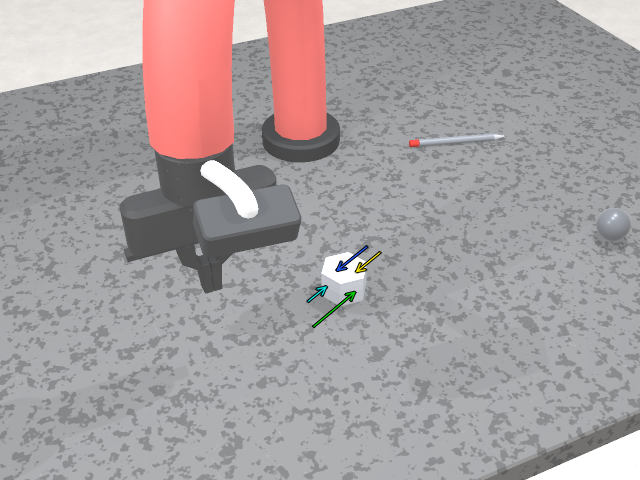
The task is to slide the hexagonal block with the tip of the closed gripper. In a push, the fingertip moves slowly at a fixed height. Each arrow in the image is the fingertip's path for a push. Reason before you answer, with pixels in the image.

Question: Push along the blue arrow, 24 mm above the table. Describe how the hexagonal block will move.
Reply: Center of mass: [344, 279]
Path: [366, 246] to [337, 270]
Looking along the push, its line passes 6 mm right of the center of mass.
Pushing on the right turns it counterclockwise.
Answer: It slides, and turns counterclockwise by about 30° (seen from above).
